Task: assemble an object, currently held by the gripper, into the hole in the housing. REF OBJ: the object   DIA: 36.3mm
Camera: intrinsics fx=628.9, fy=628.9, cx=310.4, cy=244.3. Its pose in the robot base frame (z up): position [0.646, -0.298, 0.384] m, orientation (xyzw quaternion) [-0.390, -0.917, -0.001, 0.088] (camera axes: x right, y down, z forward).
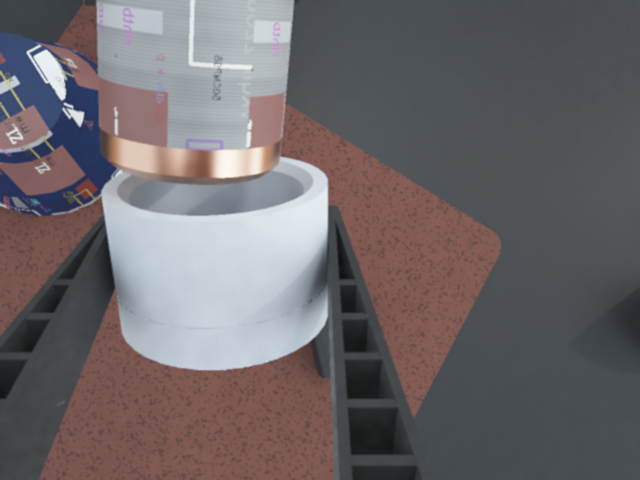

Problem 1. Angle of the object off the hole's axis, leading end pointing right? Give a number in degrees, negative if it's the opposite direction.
-7
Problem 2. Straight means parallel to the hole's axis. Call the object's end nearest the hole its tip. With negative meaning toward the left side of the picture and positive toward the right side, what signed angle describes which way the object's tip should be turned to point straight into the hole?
+7°
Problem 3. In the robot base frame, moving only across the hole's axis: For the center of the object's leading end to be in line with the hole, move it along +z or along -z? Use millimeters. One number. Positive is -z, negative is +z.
+1.1
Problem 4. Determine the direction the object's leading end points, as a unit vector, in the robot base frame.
[0.67, 0.60, -0.44]
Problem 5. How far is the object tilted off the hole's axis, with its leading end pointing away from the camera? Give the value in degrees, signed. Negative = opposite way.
0
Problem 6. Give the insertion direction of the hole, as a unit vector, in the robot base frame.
[0.59, 0.68, -0.45]
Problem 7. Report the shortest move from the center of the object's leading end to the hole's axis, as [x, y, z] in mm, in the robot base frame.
[-4.1, 2.8, -1.1]
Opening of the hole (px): [217, 182]
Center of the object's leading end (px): [191, 162]
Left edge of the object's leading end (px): [111, 157]
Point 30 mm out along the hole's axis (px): [206, 34]
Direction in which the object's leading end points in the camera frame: [-0.10, 0.93, 0.36]
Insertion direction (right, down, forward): [0.01, 0.92, 0.39]
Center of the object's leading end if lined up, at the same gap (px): [215, 159]
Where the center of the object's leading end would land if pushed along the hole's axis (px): [194, 185]
